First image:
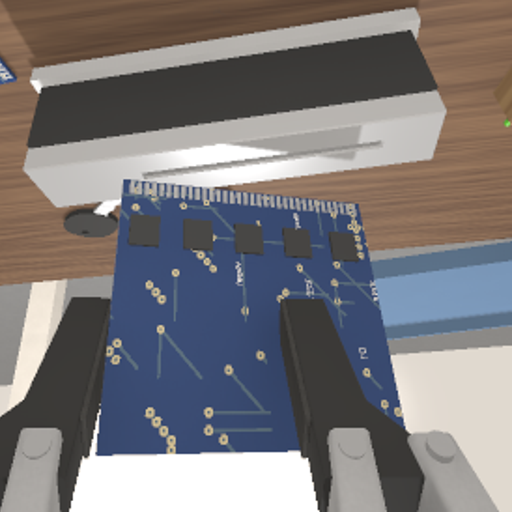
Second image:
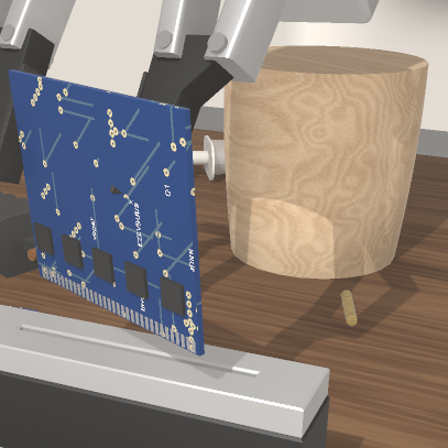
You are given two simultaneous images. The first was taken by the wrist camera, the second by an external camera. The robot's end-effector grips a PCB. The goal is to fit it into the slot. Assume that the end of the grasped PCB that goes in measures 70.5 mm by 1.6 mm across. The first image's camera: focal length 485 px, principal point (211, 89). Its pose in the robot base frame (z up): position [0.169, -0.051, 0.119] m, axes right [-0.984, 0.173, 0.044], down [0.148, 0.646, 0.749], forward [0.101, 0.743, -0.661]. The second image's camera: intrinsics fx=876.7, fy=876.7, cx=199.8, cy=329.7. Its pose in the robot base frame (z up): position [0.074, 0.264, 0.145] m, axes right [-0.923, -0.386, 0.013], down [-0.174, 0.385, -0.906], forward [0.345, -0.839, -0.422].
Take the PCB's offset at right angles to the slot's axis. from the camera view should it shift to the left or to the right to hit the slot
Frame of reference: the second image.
to the right

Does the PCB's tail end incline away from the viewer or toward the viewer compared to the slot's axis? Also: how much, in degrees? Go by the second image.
3° toward

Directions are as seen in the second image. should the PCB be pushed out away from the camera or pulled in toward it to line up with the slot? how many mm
pulled in toward the camera, 2.4 mm

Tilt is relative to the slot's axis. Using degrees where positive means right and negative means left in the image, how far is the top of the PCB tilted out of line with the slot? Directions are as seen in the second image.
-4°

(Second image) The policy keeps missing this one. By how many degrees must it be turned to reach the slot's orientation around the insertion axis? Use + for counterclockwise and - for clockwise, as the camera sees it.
25°

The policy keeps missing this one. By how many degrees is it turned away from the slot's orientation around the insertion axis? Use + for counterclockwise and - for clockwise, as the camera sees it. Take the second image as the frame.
-25°

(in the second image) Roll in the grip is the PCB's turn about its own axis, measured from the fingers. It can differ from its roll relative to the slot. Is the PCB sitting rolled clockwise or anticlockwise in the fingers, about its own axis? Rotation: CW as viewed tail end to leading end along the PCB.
Clockwise

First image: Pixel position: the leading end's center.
(246, 192)

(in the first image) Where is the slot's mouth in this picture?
(260, 160)

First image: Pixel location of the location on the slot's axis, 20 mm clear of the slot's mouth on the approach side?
(268, 222)

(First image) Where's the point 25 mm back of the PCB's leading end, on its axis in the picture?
(252, 283)

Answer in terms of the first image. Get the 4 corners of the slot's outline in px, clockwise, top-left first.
(146, 173), (379, 142), (378, 147), (148, 177)

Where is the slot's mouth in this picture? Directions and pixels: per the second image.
(131, 349)

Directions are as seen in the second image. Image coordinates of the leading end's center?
(114, 311)

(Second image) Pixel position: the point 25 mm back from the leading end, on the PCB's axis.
(104, 224)

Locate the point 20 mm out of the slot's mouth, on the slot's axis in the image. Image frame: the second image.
(130, 280)

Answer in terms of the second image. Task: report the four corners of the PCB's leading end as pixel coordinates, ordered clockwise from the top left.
(42, 277), (47, 276), (200, 352), (195, 355)

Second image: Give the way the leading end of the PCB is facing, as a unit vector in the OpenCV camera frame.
[0.05, 0.88, 0.47]

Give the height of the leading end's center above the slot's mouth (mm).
10.2

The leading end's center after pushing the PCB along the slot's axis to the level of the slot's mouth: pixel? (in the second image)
(115, 345)

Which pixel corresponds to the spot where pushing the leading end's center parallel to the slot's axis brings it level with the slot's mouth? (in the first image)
(243, 162)

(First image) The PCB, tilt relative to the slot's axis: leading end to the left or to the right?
Right

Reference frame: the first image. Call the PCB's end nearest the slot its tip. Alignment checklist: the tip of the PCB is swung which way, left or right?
right

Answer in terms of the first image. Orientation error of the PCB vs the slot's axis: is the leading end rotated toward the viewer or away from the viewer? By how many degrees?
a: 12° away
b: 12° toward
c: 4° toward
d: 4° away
c

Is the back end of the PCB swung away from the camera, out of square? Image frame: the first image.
Yes
